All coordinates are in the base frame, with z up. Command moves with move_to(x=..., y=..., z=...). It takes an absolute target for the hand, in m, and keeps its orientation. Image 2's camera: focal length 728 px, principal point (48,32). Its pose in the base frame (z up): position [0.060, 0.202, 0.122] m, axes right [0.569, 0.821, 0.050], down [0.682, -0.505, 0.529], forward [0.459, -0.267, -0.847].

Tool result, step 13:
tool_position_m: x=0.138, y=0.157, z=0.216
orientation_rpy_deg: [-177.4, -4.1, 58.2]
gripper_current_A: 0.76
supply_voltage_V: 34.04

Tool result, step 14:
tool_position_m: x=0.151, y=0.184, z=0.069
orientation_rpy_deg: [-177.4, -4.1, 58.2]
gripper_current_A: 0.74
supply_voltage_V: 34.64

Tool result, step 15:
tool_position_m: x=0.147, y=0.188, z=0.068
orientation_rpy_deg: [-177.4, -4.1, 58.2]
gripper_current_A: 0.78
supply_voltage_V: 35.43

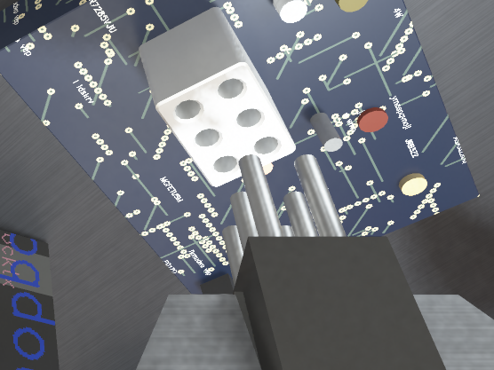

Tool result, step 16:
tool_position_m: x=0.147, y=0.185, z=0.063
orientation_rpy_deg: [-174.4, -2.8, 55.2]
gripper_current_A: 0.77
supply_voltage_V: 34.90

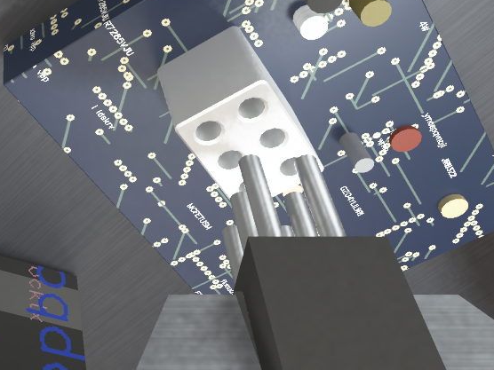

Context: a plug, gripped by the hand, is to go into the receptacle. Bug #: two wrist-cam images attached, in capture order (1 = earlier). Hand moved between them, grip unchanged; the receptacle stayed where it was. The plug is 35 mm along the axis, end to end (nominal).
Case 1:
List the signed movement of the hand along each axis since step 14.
x=-0.004, y=0.001, z=-0.006
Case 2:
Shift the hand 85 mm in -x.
move_to(x=0.062, y=0.185, z=0.063)
